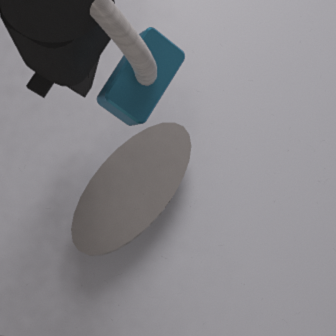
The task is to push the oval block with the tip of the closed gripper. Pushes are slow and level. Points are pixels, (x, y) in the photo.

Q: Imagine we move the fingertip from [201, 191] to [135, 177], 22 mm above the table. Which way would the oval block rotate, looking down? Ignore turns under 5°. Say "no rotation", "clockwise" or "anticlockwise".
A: anticlockwise
